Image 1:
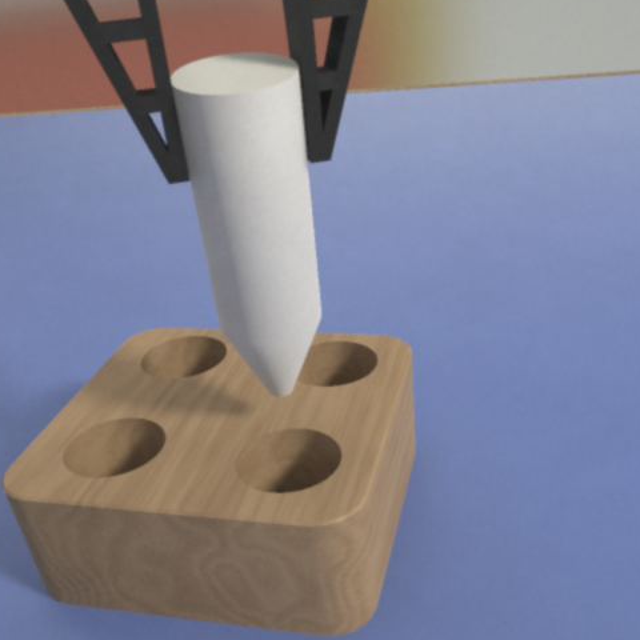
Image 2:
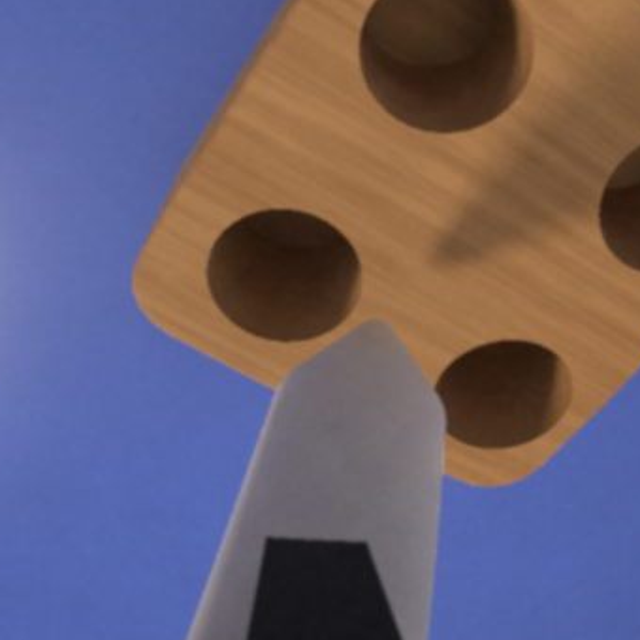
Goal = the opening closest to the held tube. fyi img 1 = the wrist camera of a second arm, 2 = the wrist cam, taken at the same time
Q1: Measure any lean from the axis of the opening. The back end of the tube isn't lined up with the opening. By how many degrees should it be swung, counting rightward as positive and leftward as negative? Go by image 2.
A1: +6.8°
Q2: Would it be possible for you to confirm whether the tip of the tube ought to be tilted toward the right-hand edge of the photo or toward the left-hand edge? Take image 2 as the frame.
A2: It ought to be tilted toward the left-hand edge.
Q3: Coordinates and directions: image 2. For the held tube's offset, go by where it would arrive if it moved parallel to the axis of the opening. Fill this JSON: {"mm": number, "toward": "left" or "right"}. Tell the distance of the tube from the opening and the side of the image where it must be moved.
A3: {"mm": 15.5, "toward": "left"}
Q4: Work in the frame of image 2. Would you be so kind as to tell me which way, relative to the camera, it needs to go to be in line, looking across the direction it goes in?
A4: Toward the camera
